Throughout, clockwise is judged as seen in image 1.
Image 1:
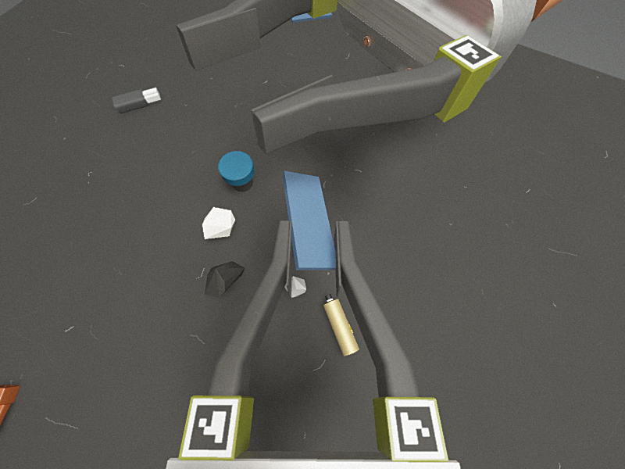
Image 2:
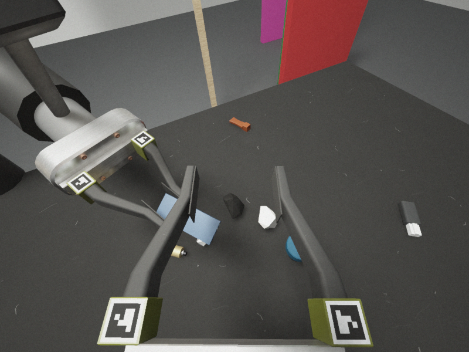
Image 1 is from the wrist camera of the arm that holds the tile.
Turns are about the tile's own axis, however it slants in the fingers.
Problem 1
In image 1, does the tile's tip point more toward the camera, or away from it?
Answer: Away
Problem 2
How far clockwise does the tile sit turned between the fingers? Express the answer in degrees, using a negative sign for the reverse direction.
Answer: +25
